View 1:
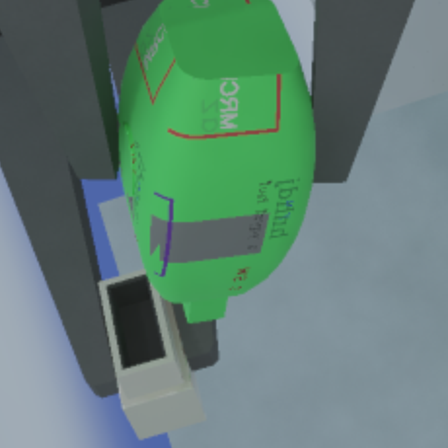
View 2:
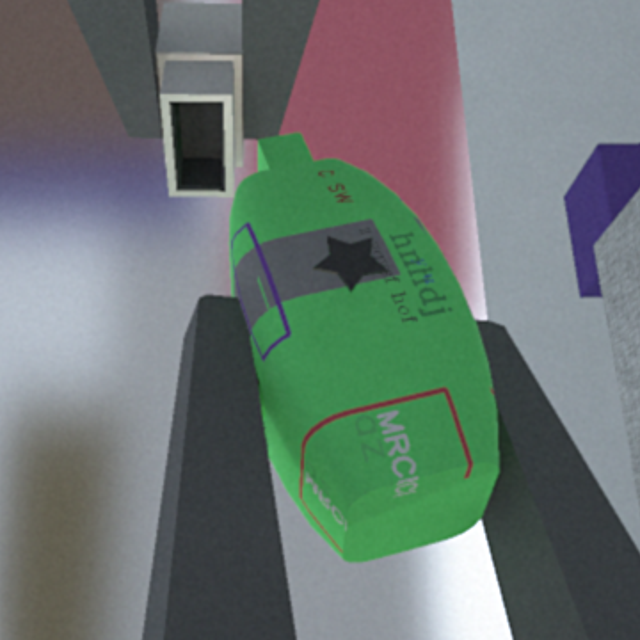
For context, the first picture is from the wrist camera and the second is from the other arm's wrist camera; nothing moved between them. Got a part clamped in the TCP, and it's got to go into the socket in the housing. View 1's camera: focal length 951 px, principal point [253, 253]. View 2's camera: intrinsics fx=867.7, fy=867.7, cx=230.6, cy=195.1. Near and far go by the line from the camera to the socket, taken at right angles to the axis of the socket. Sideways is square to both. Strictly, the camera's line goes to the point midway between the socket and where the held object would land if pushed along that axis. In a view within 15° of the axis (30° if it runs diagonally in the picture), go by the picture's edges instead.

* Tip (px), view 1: [194, 284]
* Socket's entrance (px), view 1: [135, 320]
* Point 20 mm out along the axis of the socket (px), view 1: [108, 261]
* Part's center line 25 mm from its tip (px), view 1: [206, 193]
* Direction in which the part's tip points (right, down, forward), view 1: [-0.13, 0.64, 0.76]
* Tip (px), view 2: [277, 176]
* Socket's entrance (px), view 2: [198, 148]
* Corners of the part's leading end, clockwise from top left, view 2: [257, 139], [298, 131], [296, 210], [258, 217]
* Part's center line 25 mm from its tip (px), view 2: [326, 293]
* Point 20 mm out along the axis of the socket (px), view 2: [190, 237]
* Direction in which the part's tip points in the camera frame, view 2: [-0.24, -0.68, 0.69]
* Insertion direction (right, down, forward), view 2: [0.04, -0.71, 0.70]
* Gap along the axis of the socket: 6 mm
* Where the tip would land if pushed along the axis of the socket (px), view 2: [277, 150]
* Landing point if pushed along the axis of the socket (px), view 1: [200, 301]

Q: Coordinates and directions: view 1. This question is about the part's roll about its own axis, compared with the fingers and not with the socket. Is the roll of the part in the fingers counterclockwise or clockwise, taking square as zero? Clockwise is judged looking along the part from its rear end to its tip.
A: Counterclockwise

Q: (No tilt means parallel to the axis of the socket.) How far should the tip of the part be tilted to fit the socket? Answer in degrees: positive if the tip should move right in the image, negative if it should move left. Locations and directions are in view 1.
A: +15.9°

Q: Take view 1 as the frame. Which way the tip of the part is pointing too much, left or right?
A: It points too much to the left.

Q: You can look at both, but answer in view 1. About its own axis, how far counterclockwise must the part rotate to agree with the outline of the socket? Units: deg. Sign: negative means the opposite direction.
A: -1.1

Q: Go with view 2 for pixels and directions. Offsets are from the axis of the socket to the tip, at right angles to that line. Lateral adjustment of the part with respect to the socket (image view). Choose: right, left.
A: Left

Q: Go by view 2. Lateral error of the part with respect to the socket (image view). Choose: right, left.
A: Right
